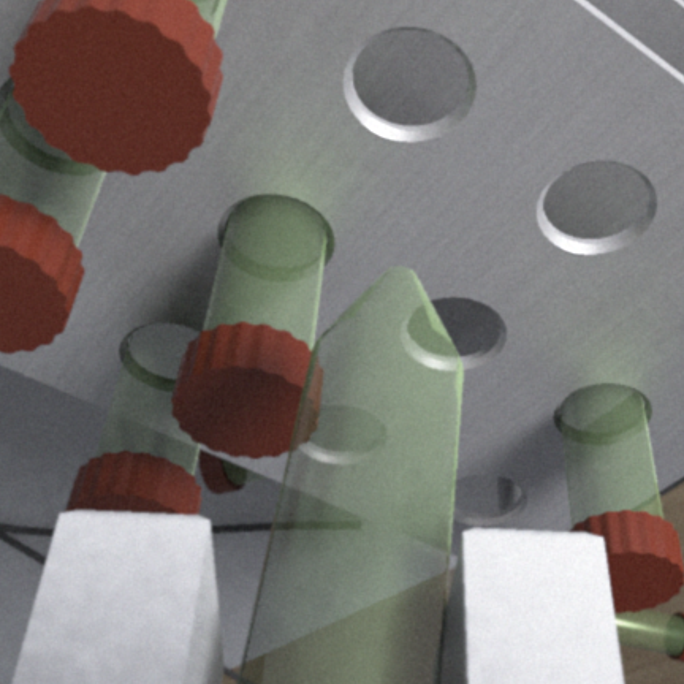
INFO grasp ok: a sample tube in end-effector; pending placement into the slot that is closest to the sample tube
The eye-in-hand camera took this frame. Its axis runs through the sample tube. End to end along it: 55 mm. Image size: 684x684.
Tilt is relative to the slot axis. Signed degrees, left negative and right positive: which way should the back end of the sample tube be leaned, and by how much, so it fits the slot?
+4°
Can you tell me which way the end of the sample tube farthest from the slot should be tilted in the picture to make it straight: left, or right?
Right
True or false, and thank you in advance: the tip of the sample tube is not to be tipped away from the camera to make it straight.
True
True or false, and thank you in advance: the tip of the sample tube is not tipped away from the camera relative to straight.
False
